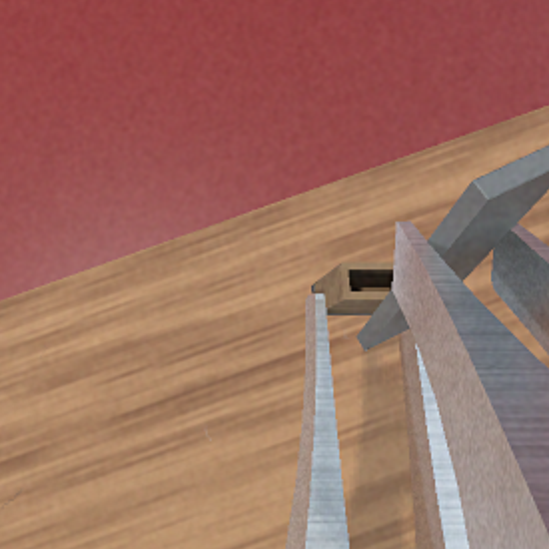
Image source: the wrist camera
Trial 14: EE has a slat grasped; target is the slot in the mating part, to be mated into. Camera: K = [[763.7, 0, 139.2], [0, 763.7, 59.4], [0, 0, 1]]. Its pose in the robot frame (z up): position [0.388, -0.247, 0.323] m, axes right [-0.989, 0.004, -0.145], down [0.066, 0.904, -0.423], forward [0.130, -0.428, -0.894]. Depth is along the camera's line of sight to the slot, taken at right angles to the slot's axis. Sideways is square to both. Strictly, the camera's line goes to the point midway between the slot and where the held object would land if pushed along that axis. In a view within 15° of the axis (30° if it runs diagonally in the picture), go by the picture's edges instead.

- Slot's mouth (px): (388, 280)
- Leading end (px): (391, 328)
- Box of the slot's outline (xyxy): [347, 269, 429, 291]
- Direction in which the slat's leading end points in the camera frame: [0.00, 0.59, 0.81]
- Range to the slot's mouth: 17.7 cm
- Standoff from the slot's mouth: 1.6 mm
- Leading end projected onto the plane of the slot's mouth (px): (389, 329)

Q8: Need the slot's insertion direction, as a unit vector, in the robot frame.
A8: [0.13, -0.02, -0.99]

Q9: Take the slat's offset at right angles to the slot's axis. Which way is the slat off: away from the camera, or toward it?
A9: toward

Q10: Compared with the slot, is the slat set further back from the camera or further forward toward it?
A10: Further forward

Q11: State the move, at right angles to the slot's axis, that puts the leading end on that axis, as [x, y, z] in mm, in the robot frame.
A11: [-1.2, -9.8, 0.0]

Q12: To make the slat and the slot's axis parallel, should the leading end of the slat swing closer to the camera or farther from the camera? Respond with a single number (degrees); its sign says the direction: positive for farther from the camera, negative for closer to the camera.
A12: 5

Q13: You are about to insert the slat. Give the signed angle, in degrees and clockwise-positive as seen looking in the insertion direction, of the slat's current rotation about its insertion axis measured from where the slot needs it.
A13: -24°

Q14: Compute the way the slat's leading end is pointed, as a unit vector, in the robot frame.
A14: [0.14, 0.19, -0.97]

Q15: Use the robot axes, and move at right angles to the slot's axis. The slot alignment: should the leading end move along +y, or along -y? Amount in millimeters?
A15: 9.8 mm -y

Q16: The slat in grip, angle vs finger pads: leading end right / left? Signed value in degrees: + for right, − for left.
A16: -1

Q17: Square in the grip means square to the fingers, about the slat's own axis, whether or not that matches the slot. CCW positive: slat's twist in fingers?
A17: +24°

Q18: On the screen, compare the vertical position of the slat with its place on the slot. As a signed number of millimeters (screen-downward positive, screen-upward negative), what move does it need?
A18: -8.7 mm

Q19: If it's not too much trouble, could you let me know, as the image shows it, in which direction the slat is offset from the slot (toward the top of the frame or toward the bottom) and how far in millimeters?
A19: Toward the bottom of the frame, 8.7 mm

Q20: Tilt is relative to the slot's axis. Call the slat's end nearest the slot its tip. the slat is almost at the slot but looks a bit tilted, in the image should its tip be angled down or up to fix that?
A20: its tip should be angled up.

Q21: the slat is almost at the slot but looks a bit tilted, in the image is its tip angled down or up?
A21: its tip is angled down.
